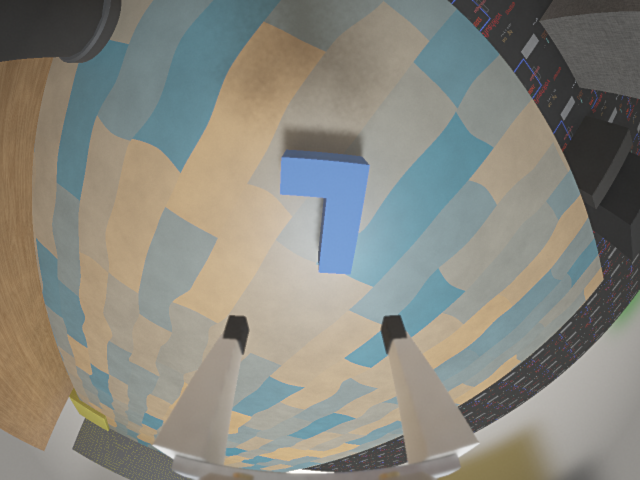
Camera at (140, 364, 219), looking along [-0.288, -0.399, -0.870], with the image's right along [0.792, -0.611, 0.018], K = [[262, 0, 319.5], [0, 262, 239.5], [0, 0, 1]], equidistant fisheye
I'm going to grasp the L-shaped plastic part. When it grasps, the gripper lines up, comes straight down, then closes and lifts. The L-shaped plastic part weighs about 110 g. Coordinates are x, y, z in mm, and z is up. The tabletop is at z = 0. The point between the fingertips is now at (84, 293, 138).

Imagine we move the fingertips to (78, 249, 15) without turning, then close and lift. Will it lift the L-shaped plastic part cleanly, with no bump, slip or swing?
Yes

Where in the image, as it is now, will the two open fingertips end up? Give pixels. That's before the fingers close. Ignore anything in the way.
(305, 252) and (371, 252)

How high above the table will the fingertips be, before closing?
15 mm

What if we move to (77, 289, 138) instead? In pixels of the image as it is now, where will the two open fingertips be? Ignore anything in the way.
(246, 334) and (374, 334)

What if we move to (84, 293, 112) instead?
(257, 288) and (372, 288)

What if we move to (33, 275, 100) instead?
(230, 326) and (319, 329)

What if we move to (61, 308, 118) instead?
(207, 297) and (320, 300)

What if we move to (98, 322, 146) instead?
(213, 281) and (380, 282)

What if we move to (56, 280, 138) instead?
(233, 356) and (347, 358)

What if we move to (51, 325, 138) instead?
(162, 309) and (283, 317)

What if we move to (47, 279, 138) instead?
(225, 361) and (335, 365)
